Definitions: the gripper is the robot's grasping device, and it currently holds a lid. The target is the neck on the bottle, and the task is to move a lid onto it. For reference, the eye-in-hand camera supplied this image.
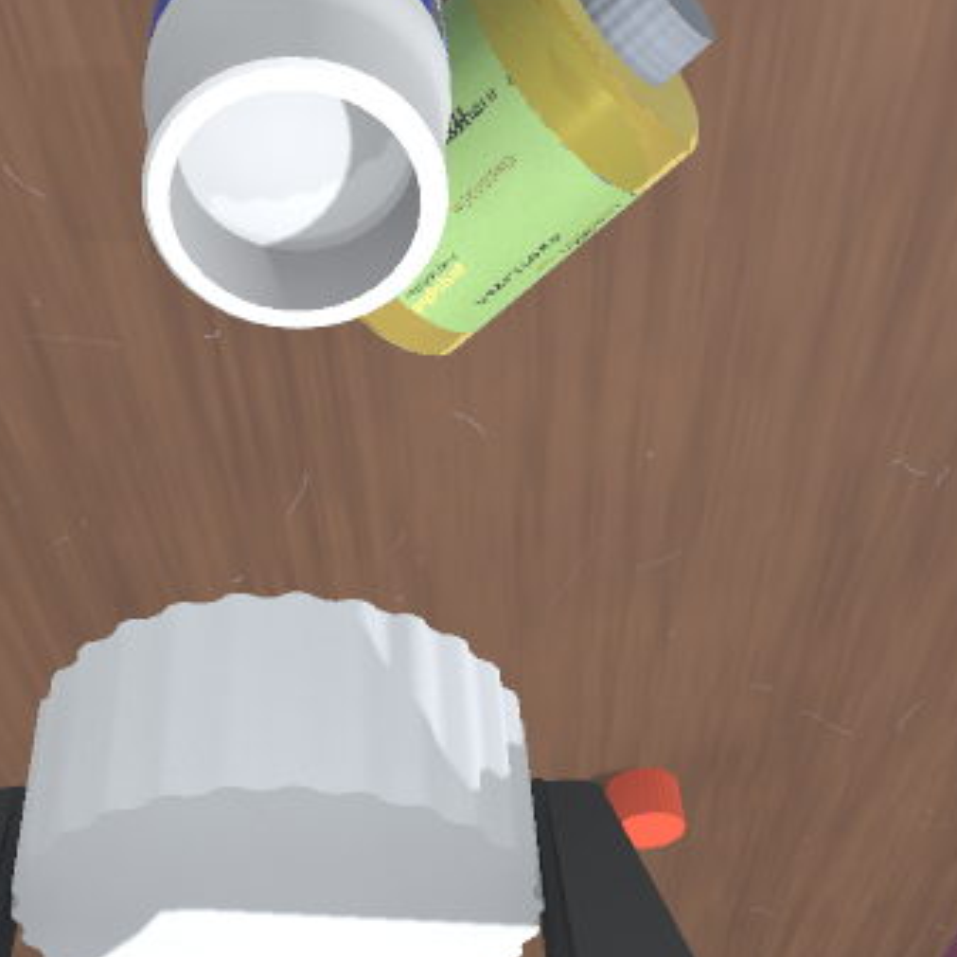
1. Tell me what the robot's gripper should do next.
It's lined up and straight, so slide it straight on.
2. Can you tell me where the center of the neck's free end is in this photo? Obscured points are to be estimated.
x=295, y=208
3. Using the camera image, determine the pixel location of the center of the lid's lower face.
x=282, y=746
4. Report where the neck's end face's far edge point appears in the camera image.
x=292, y=327
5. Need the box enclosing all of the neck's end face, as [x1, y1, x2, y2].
[147, 68, 441, 326]
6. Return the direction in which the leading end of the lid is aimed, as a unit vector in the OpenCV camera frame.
[-0.01, -0.80, 0.59]
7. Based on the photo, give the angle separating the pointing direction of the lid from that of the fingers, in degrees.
9°
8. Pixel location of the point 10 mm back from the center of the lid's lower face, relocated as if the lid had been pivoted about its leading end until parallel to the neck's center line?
x=280, y=835
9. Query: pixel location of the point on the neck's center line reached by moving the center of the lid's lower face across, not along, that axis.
x=282, y=747
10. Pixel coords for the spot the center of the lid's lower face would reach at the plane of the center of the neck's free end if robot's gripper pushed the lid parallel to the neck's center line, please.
x=295, y=208
